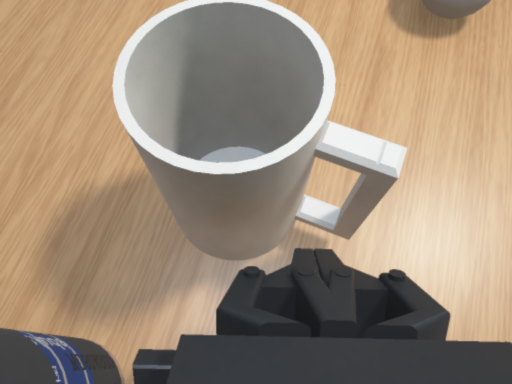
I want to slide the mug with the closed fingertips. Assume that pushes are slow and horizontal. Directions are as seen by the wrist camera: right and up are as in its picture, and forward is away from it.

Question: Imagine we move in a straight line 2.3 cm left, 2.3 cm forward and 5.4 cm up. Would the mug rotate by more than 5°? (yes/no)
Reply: no

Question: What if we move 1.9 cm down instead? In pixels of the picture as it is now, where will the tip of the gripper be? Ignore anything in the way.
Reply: (311, 336)

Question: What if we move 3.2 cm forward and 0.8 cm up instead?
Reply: (300, 243)

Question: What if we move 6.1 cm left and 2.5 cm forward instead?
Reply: (150, 266)

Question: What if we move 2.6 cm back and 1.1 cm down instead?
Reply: (324, 340)
